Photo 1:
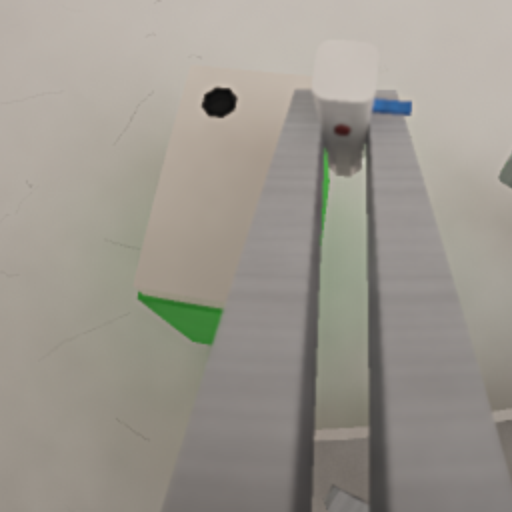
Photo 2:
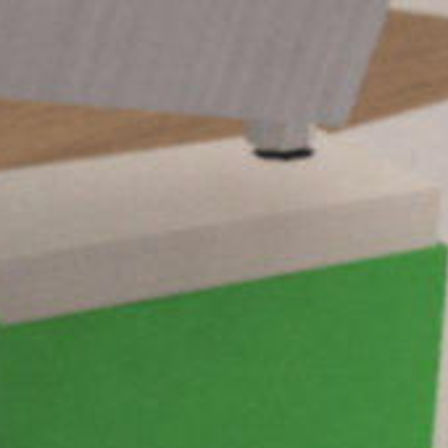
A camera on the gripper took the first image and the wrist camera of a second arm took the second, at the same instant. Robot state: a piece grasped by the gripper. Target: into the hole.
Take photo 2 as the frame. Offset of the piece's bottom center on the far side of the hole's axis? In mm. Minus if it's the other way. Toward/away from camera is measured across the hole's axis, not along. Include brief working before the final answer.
Photo 2: bottom at (280, 141), hole at (283, 152)
Photo 1: bottom at (345, 161), hole at (219, 102)
Let g be the gap along the axis, d the offset away from photo 2's camera, and s the offset to the right in photo 2
s ≈ -0.4 mm
In photo 2 it looks 1.1 mm out along the axis: 0.96 g + 0.27 d = 1.1
In photo 1 it looks 20.8 mm across the axis (right is positive): -0.57 d + 0.82 s = 20.8
Solving: g = 11.6 mm, d = -37.1 mm
=> -37.1
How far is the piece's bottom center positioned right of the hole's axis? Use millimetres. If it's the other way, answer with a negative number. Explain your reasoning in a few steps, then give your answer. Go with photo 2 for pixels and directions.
Bottom at (280, 141), hole at (283, 152)
Gap along the axis ≈ 11.3 mm
Pushed straight in, it lands at (278, 243)
Its miss has a component of 3.1 px left
Scale that way ≈ 8.06 px/mm
Offset = 3.1 / 8.06 = 0.4 mm
=> -0.4
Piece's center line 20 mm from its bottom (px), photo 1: (345, 113)
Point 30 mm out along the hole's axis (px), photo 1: (196, 25)
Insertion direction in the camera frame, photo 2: [0.03, 0.88, 0.47]
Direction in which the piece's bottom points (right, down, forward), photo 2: [0.03, 0.88, 0.47]
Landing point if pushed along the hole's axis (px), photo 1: (345, 183)
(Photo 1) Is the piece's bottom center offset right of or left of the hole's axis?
Right
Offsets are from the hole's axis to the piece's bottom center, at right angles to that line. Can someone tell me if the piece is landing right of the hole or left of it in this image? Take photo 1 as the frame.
It's landing right of it.
